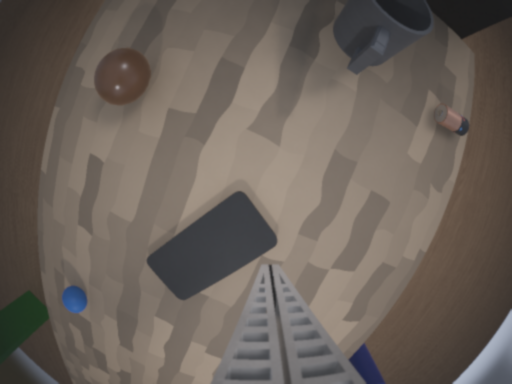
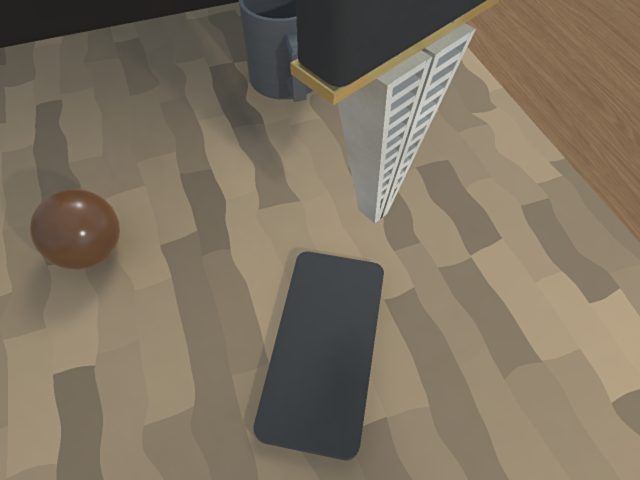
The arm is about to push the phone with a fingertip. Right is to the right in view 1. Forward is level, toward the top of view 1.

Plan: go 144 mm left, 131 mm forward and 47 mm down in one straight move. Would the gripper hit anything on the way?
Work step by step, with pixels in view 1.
Path of the gripper's tip: (269, 273) to (113, 104)
Height above the table: 80 mm to 33 mm
After 191 mm, a finger hits the ball at (115, 102).
Answer: Yes
